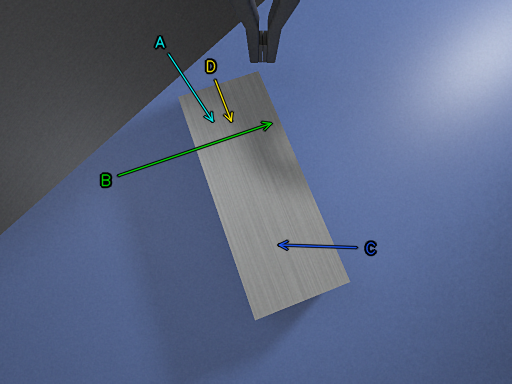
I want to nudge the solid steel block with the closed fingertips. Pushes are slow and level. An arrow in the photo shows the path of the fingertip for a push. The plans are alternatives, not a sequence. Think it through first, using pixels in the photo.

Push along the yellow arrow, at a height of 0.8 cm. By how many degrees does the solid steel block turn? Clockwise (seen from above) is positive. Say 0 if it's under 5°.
Center of mass: (256, 188)
Path: (215, 80) to (231, 121)
Looking along the push, its line passes 0.1 cm left of the center of mass.
That leaves almost no lever to turn it.
Answer: 0

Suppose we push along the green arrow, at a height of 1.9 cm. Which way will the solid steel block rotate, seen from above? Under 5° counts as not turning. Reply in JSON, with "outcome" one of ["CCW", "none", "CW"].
Center of mass: (256, 188)
Path: (118, 175) to (270, 123)
Looking along the push, its line passes 3.5 cm left of the center of mass.
Pushing on the left turns it clockwise.
Answer: {"outcome": "CW"}

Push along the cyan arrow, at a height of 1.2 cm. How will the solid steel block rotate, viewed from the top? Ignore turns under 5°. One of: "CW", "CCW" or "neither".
Center of mass: (256, 188)
Path: (168, 53) to (212, 121)
Looking along the push, its line passes 0.1 cm left of the center of mass.
That leaves almost no lever to turn it.
Answer: neither
